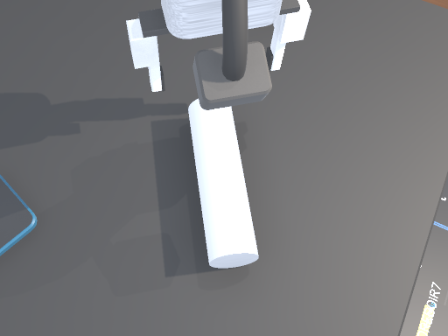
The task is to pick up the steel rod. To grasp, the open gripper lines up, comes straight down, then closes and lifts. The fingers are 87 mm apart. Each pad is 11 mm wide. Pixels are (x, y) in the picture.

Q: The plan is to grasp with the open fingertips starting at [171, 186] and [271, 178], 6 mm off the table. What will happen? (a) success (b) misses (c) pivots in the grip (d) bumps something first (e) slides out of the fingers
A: a
